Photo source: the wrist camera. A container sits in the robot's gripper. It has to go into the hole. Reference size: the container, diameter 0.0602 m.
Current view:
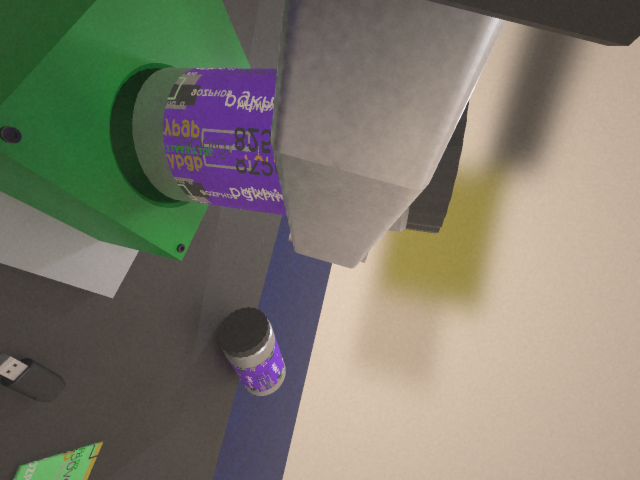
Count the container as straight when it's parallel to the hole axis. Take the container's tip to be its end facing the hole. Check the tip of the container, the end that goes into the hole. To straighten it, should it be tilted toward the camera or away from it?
Away from it
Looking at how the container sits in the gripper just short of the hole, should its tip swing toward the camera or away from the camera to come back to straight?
Its tip should swing 2.6° away from the camera.
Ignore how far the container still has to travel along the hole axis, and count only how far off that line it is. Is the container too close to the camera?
No.
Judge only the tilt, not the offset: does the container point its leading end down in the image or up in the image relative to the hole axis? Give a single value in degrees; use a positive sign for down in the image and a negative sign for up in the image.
+0.8
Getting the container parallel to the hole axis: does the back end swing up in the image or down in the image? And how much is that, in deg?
0.8° down
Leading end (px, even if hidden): (182, 138)
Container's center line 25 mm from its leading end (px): (227, 142)
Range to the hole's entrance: 17.0 cm
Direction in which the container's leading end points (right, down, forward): [-0.96, -0.15, 0.25]
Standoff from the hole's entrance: 3 mm
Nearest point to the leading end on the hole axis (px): (178, 141)
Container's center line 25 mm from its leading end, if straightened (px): (225, 142)
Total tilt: 2.7°
